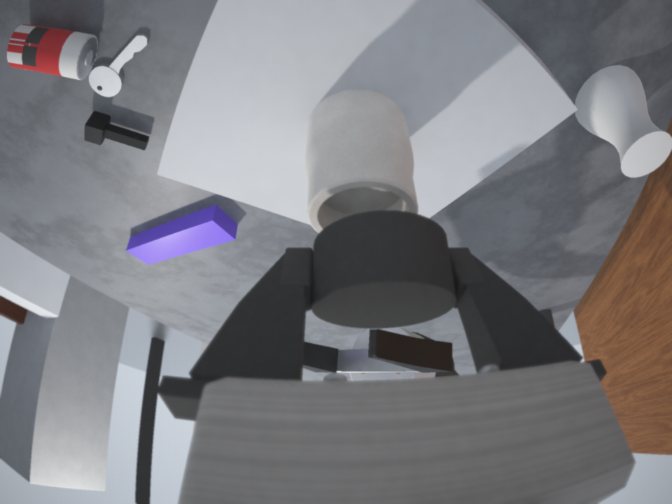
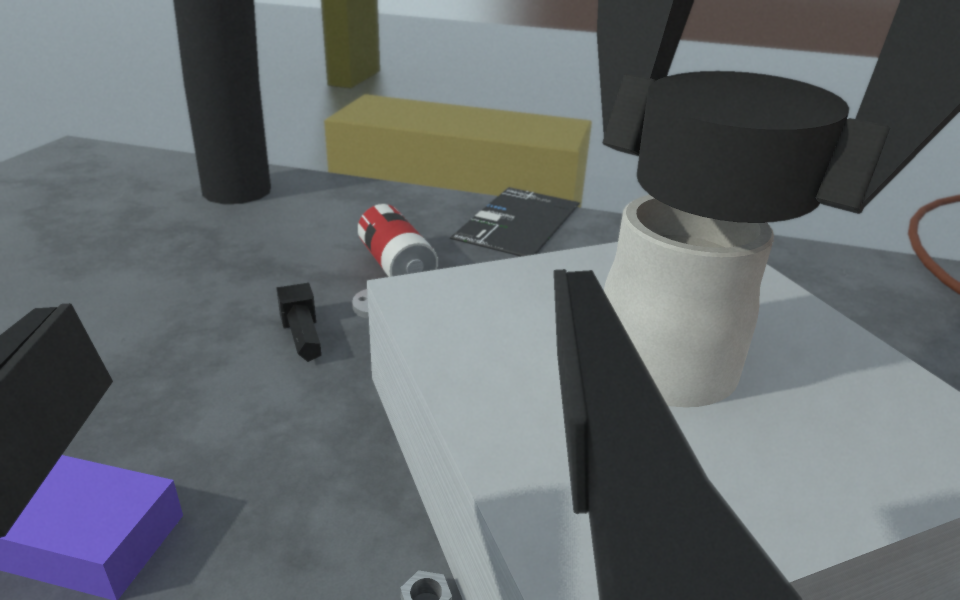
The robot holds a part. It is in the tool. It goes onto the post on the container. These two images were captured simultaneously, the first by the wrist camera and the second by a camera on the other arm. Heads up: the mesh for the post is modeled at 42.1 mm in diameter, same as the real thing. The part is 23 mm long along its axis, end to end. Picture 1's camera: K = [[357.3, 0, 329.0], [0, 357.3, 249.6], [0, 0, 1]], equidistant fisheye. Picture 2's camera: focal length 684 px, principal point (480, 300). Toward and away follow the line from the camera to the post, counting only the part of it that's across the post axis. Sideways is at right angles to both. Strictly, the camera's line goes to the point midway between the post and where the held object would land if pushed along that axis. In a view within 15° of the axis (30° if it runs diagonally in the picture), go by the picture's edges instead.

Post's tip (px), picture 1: (363, 216)
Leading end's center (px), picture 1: (380, 247)
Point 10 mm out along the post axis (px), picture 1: (364, 239)
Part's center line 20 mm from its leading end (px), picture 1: (383, 300)
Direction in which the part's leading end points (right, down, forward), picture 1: [0.01, -0.88, 0.47]
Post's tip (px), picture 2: (697, 219)
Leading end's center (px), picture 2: (726, 182)
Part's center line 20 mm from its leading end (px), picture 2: (742, 110)
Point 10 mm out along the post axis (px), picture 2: (704, 187)
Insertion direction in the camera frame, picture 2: [-0.04, 0.85, 0.52]
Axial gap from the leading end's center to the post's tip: 13.0 mm
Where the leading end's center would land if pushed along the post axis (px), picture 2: (715, 226)
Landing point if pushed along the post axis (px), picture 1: (377, 217)
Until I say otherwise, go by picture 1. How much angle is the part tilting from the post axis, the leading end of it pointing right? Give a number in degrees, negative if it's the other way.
1
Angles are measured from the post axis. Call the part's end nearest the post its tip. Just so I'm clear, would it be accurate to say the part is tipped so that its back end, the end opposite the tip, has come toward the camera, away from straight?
No
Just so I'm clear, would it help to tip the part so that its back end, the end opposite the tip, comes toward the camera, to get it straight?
Yes
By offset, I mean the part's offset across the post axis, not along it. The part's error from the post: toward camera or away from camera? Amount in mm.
Away from camera, 1.4 mm.
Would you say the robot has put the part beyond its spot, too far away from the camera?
Yes
